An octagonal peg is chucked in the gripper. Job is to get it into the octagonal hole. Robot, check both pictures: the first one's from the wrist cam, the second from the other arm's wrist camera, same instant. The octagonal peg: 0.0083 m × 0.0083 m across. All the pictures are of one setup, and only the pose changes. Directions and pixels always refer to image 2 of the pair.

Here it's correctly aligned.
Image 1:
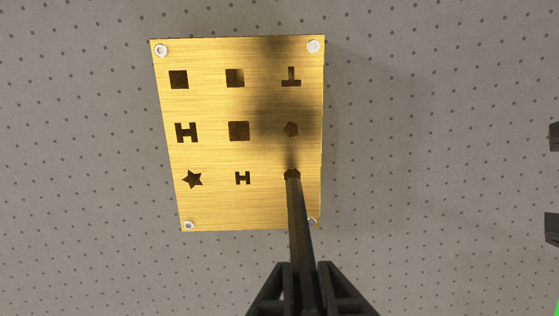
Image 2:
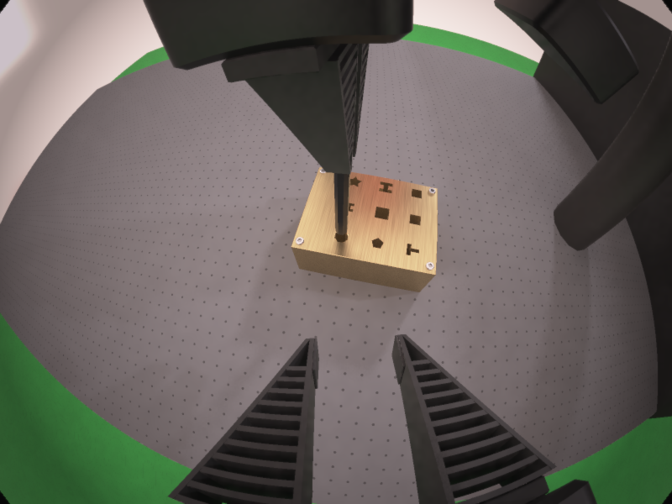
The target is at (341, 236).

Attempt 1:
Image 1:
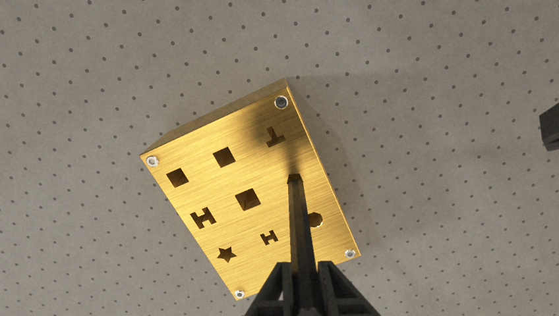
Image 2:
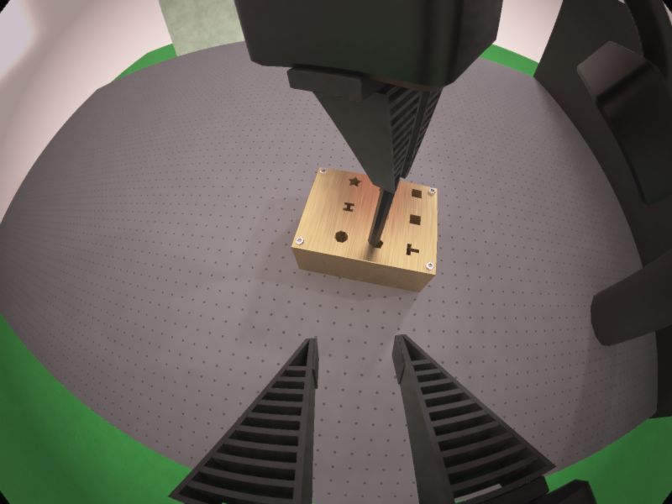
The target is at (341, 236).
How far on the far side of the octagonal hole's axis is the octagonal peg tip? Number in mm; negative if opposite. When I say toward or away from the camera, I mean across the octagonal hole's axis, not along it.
-1
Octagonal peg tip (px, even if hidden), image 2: (373, 241)
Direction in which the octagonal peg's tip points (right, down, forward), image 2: [-0.02, 0.44, 0.90]

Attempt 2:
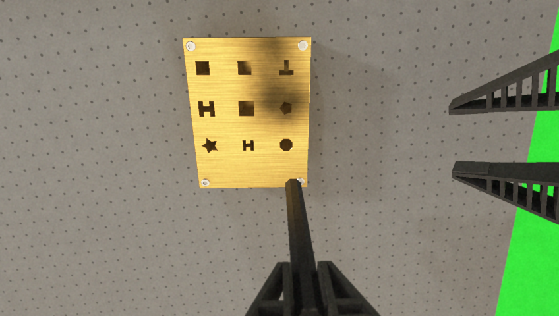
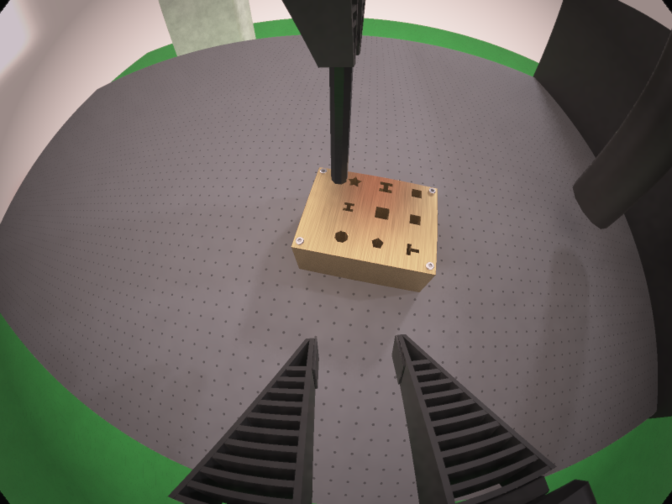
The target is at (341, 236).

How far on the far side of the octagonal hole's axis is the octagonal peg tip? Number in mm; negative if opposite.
-1
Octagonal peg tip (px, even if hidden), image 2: (339, 179)
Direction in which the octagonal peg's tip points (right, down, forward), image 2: [0.00, 0.44, 0.90]

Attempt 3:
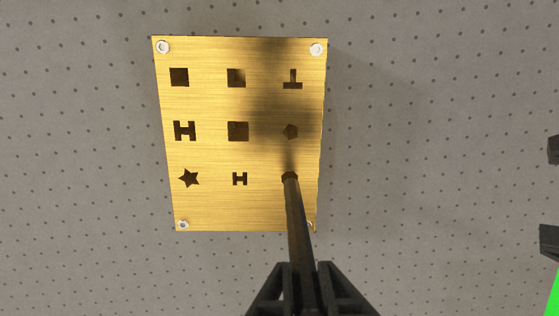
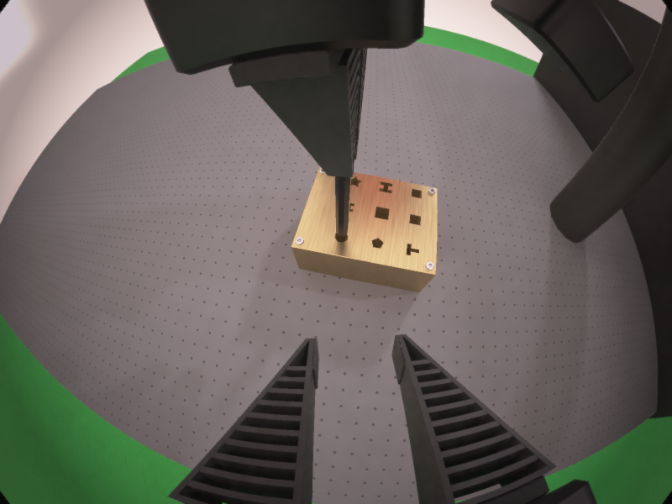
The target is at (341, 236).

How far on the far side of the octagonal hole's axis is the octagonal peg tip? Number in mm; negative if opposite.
0
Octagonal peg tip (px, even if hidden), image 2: (342, 231)
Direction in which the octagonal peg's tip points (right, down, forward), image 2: [0.01, 0.43, 0.90]

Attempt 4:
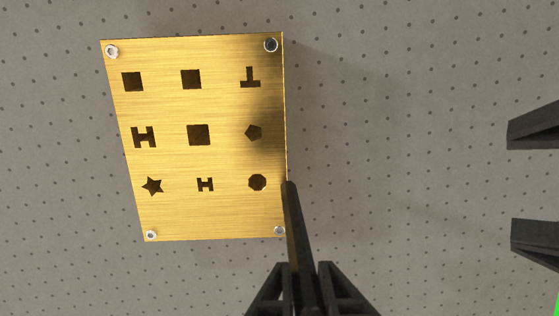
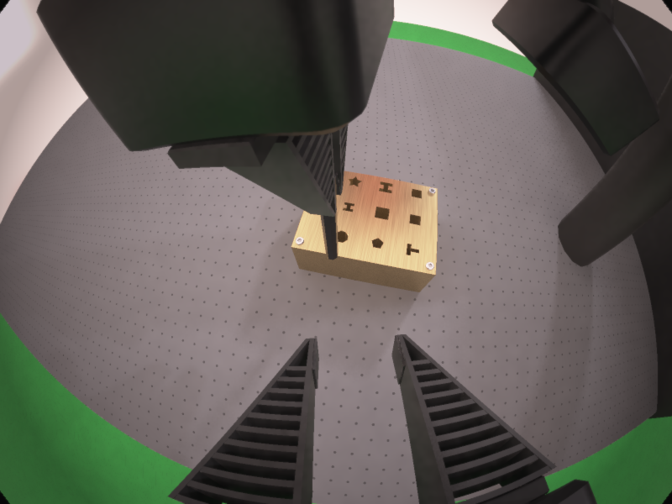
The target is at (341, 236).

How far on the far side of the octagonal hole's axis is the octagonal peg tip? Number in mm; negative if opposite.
-15
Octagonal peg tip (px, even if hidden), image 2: (332, 254)
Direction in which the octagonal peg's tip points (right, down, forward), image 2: [0.02, 0.40, 0.92]

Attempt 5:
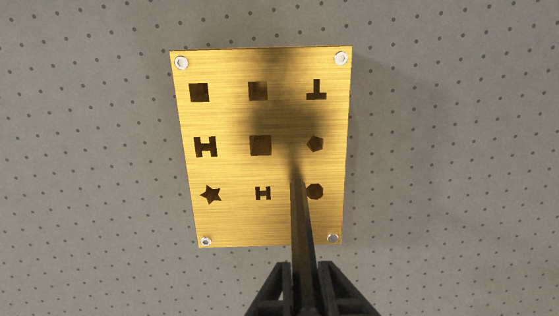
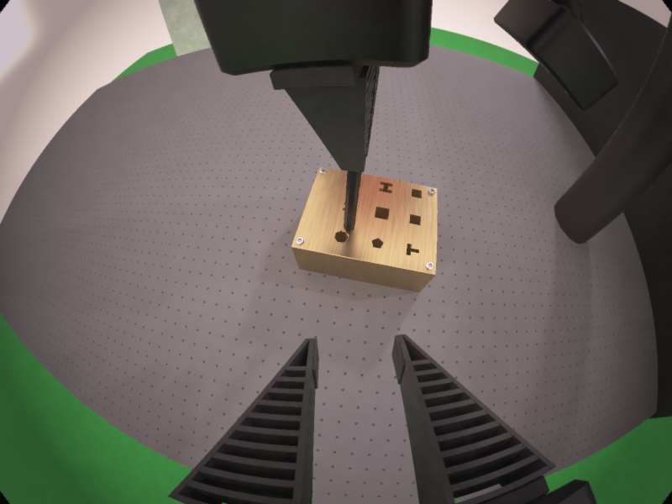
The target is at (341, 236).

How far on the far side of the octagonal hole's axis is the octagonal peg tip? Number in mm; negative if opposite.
9
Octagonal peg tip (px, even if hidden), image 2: (349, 226)
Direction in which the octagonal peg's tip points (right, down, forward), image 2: [-0.01, 0.47, 0.89]
